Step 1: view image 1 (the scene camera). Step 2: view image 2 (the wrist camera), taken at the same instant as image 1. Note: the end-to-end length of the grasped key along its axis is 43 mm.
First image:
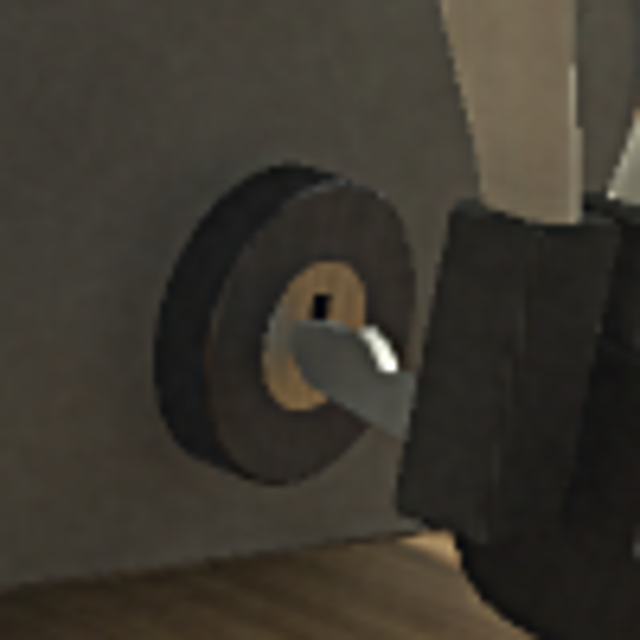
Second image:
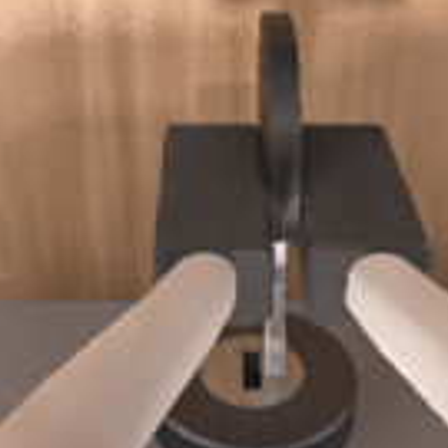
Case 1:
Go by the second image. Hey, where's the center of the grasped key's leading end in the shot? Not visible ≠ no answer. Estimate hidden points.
(274, 371)
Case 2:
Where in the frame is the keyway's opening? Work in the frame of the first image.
(315, 335)
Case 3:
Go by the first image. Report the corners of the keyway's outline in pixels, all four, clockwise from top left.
(312, 295), (331, 294), (317, 375), (298, 377)
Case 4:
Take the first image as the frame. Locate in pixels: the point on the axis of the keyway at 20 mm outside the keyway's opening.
(507, 402)
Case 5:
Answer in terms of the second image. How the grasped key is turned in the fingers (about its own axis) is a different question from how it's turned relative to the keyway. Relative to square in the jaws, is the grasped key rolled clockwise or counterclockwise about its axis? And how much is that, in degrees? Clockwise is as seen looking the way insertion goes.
0°
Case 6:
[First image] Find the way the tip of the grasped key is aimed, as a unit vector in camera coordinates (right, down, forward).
[-0.65, -0.45, 0.61]
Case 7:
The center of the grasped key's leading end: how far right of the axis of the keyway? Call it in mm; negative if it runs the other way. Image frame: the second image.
2.7
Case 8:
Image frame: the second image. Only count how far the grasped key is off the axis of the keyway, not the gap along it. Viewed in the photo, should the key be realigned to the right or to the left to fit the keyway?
Left
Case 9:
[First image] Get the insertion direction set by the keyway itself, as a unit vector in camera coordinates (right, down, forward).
[-0.67, -0.30, 0.68]
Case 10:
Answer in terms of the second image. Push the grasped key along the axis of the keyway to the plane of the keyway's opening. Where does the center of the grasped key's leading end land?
(274, 373)
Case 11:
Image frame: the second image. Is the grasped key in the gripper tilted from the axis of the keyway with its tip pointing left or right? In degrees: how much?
2° right
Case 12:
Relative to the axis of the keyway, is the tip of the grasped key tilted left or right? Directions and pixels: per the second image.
right
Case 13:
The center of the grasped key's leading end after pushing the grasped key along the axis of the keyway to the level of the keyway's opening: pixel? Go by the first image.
(294, 330)
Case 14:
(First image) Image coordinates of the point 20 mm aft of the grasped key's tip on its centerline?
(483, 437)
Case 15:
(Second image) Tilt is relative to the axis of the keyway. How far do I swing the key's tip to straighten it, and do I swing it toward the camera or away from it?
9°, away from the camera
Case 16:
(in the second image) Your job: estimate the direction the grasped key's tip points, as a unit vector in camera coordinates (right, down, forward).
[0.02, 0.94, 0.35]
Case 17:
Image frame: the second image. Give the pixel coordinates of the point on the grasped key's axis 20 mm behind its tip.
(275, 221)
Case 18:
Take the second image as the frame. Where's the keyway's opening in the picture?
(251, 370)
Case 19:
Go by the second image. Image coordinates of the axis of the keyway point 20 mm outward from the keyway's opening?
(256, 234)
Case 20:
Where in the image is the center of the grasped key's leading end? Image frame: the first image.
(297, 331)
